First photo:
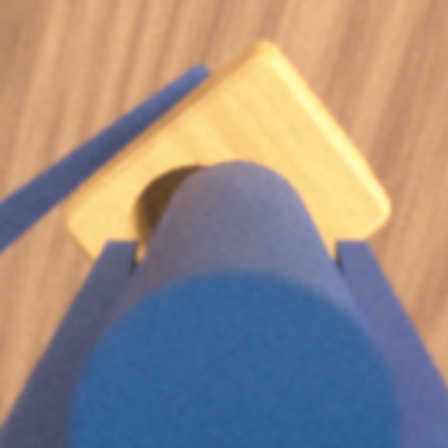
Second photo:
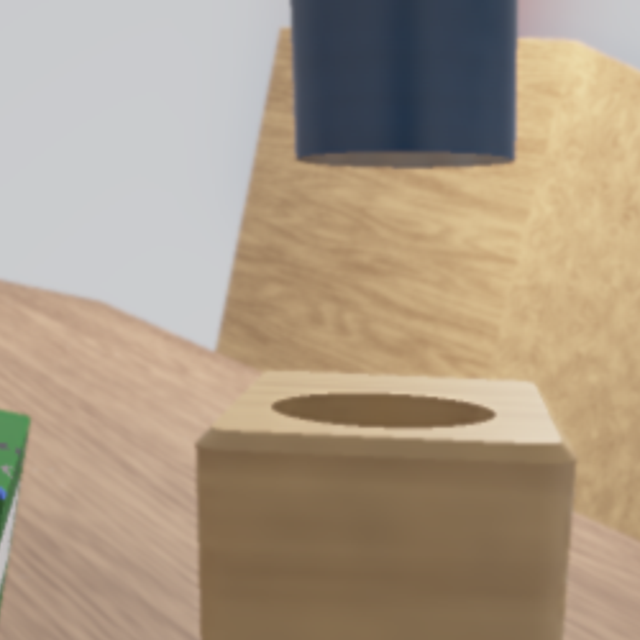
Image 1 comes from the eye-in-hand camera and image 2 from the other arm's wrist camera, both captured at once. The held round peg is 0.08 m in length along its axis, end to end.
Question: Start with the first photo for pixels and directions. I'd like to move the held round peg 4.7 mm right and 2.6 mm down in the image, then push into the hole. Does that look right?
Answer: Not yet. That move goes the wrong way. Swing the held round peg's back end 3° down in the image, pivoting on its tip. Move the held round peg 4.7 mm left and 2.6 mm down in the image. Then guide it straight in.
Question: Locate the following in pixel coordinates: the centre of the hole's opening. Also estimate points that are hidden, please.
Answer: [196, 232]
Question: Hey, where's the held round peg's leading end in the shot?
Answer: [237, 234]
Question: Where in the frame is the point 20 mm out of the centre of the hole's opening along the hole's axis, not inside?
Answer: [188, 267]
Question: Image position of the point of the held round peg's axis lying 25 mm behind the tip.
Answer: [237, 268]
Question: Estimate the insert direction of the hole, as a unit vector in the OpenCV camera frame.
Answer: [-0.04, -0.19, 0.98]
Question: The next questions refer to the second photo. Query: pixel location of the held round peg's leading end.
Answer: [406, 160]
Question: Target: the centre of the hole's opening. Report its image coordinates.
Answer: [384, 409]
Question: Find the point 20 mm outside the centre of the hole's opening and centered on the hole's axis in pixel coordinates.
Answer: [391, 85]
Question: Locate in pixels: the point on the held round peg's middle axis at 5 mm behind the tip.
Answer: [405, 79]
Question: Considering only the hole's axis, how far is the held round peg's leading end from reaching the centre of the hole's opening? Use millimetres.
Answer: 15.8 mm
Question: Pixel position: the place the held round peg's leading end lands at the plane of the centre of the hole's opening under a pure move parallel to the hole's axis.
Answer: [399, 398]
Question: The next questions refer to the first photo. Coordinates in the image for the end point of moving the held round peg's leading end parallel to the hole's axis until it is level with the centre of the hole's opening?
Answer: [238, 209]
